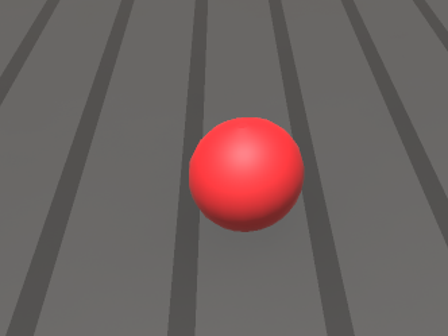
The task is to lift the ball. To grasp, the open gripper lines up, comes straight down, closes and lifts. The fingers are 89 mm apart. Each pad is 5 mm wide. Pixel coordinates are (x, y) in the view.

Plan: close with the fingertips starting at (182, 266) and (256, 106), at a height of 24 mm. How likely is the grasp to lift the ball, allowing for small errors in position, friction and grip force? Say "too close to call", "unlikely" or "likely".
too close to call
